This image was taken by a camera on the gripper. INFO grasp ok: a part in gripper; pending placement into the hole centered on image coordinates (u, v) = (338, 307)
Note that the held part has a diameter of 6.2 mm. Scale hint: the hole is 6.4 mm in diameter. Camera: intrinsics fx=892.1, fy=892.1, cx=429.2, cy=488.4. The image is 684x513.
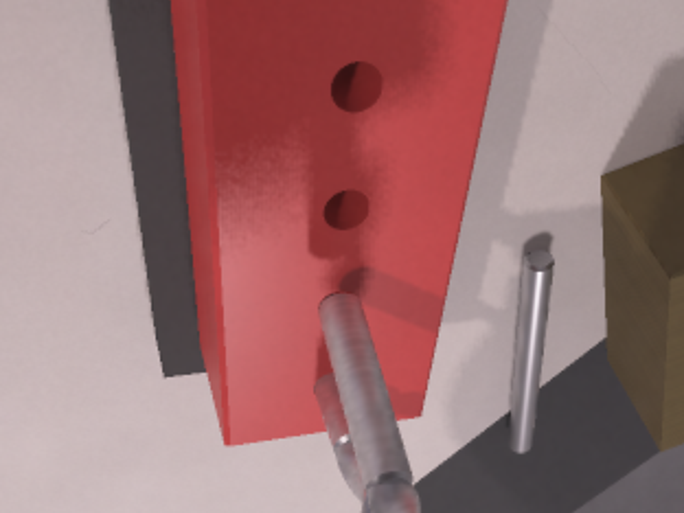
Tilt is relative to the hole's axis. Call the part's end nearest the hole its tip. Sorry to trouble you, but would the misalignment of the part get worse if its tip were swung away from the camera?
No

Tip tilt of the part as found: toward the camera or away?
As found, the tip is tilted 5° toward the camera.

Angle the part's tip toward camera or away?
away

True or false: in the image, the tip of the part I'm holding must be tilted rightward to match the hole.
False

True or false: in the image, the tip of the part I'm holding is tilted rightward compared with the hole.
True

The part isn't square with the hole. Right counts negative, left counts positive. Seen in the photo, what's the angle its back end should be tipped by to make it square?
-4°

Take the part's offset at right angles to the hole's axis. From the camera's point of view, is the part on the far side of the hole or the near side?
The near side
